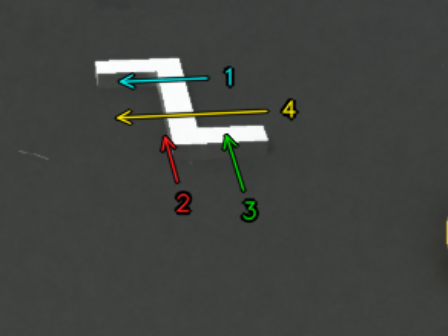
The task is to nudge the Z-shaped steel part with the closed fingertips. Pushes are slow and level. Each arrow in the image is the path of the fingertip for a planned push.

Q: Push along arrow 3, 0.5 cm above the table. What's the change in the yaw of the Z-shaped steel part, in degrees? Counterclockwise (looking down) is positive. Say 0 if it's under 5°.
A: 10
